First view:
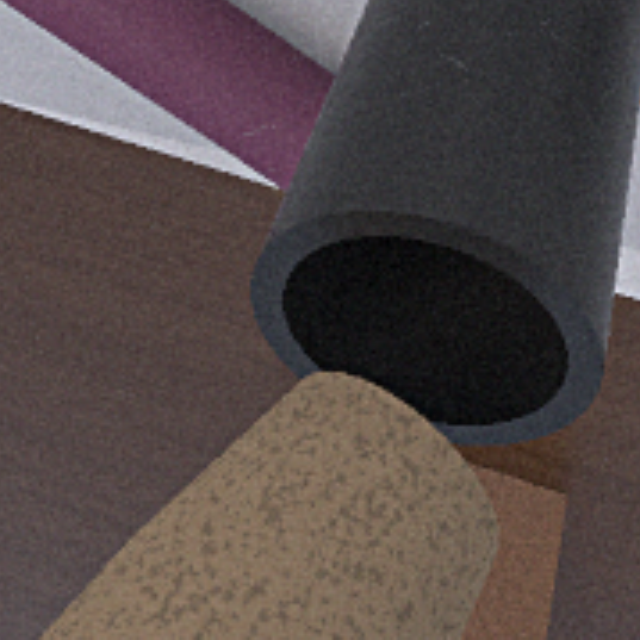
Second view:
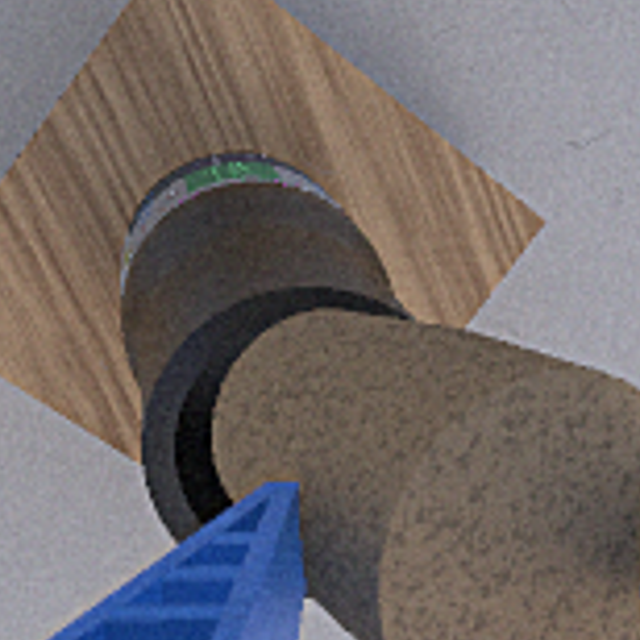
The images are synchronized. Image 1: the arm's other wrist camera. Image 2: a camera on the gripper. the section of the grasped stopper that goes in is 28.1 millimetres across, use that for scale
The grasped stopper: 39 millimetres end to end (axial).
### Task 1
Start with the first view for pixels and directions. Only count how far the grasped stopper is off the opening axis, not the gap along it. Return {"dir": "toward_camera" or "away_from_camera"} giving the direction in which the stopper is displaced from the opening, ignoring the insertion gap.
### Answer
{"dir": "away_from_camera"}
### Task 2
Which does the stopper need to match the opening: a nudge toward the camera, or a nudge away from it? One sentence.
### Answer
It needs a nudge toward the camera.
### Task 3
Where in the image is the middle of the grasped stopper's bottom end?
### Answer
x=392, y=471
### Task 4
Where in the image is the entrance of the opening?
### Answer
x=422, y=335
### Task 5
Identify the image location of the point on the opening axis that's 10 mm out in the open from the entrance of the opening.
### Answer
x=395, y=434
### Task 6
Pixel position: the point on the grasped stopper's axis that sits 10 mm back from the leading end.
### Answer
x=325, y=566
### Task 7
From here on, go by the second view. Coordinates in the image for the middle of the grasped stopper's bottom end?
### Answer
x=320, y=423
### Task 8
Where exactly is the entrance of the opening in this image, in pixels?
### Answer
x=309, y=447
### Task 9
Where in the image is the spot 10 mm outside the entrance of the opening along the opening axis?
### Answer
x=321, y=476
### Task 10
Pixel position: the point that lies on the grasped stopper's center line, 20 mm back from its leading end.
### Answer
x=423, y=482
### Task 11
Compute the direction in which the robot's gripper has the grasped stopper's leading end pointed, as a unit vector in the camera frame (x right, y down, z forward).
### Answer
[-0.56, -0.29, 0.78]
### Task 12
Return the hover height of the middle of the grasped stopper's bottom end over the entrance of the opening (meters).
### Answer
0.0103
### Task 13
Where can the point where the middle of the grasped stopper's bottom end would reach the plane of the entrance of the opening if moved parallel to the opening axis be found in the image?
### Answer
x=309, y=396
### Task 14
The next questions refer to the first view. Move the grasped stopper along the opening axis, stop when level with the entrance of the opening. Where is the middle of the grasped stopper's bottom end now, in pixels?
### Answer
x=419, y=370
